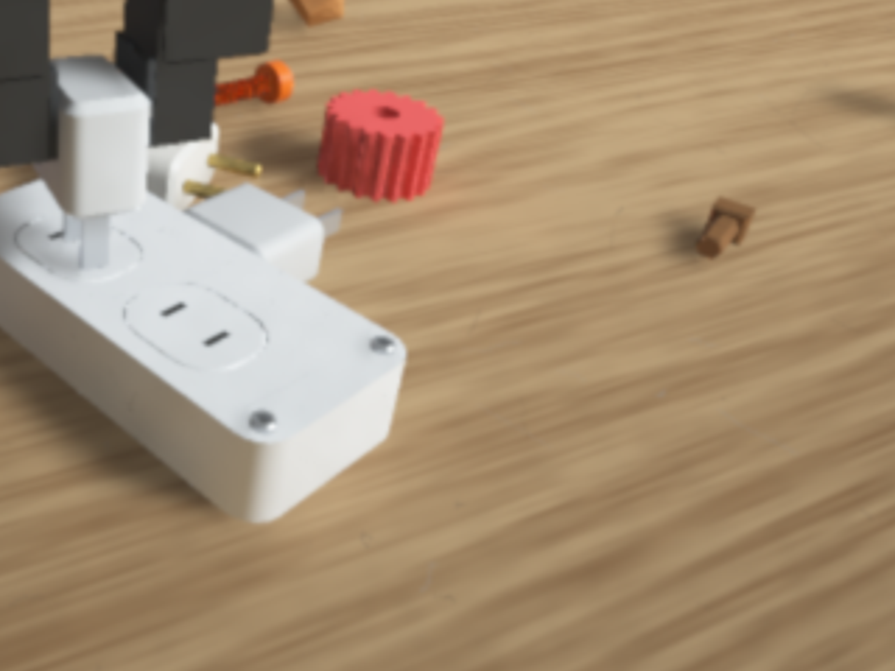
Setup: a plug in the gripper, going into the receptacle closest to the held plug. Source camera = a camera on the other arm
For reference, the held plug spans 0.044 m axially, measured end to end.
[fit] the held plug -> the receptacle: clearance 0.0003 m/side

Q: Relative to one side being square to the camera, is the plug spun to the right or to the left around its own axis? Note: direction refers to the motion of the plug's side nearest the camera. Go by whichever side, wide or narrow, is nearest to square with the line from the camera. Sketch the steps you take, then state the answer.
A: Across its tip, its midline runs from x=72, y=255 to x=98, y=251
Square to the camera, that would run from x=71, y=253 to x=99, y=253
So it's rolled about 19° to the right
Answer: right

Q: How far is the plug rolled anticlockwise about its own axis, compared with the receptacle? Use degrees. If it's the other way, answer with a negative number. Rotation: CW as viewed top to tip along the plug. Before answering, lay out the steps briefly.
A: Across its tip, its midline runs from x=72, y=255 to x=98, y=251
Matched to the receptacle, that would run from x=74, y=258 to x=95, y=249
So it's rolled about 21° clockwise
Answer: -21

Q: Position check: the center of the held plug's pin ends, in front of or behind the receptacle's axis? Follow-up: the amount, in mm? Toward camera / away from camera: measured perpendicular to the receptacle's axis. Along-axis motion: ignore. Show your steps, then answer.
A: Tip at x=85, y=253, receptacle at x=78, y=245
Gap along the axis ≈ 0.7 mm
Pushed straight in, it lands at x=85, y=256
Its miss has a component of 10.9 px toward the viewer
Scale that way ≈ 2.32 px/mm
Offset = 10.9 / 2.32 = 4.7 mm
Answer: in front, 4.7 mm

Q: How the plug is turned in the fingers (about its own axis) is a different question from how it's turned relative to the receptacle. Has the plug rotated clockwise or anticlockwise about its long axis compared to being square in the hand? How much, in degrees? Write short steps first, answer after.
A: Across its tip, its midline runs from x=72, y=255 to x=98, y=251
Square in the fingers, that would run from x=72, y=255 to x=98, y=251
So it's rolled about 0°
Answer: 0°

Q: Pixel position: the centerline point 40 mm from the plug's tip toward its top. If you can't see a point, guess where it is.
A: x=88, y=92

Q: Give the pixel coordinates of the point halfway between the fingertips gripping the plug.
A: x=86, y=135

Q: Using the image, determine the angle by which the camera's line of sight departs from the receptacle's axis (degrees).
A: 58°

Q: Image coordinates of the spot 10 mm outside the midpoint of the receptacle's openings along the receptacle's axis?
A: x=79, y=208
